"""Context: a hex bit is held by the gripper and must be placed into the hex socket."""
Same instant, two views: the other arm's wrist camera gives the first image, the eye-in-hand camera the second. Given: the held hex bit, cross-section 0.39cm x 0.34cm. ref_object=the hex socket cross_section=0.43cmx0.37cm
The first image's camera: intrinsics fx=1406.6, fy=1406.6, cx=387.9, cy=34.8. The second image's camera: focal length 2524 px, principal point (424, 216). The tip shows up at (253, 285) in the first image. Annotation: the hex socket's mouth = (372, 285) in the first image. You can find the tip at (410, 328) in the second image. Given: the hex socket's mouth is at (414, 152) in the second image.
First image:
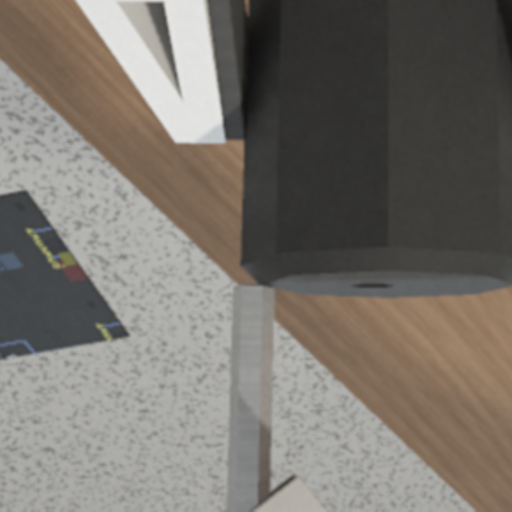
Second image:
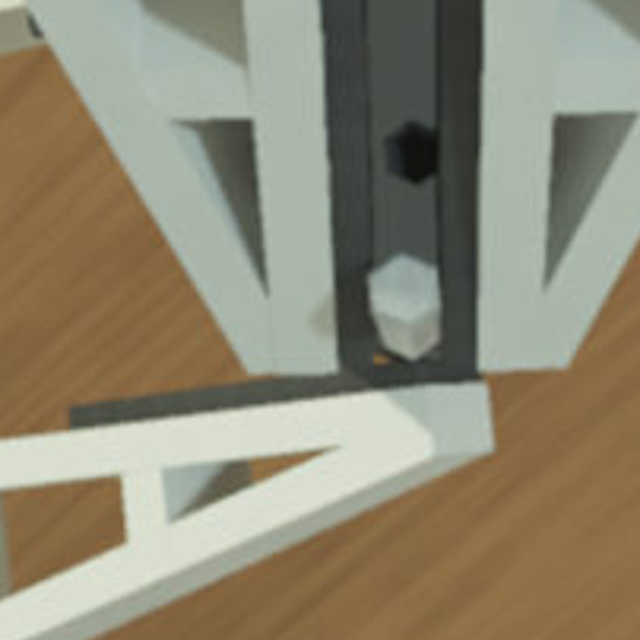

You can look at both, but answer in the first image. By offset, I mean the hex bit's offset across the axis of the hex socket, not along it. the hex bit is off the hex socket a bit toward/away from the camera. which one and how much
toward, 1 mm
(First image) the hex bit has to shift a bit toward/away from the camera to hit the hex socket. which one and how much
away, 1 mm
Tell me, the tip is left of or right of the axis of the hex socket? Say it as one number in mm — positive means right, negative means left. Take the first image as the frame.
-11
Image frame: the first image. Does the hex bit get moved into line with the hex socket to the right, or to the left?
right
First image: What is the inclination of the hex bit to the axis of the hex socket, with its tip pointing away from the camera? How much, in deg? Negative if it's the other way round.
1
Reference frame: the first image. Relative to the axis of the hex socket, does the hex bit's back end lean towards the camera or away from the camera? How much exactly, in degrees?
Towards, 1°
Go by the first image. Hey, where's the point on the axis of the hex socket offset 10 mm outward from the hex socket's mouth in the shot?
(371, 395)
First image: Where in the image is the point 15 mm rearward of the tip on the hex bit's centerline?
(249, 453)
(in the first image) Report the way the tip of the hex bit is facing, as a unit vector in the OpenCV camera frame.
[0.00, -0.96, 0.29]
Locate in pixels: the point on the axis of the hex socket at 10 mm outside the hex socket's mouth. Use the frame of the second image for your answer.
(415, 131)
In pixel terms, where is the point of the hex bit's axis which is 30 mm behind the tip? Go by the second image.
(404, 292)
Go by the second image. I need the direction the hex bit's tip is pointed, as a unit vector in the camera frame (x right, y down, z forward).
[0.00, 0.10, 0.99]
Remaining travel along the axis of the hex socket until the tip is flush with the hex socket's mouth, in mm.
0 mm
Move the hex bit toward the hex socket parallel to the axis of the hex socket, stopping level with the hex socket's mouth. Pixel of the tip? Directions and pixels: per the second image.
(410, 328)
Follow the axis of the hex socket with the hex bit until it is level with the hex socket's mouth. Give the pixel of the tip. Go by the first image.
(253, 284)
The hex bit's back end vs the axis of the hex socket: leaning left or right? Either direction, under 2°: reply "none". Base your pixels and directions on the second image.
none
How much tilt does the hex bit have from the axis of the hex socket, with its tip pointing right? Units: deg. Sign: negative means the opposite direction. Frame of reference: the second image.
1
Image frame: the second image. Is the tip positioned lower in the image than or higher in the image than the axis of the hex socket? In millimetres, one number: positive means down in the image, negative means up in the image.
11
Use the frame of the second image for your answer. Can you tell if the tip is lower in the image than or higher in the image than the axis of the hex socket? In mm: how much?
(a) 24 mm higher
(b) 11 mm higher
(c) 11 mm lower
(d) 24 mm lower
c
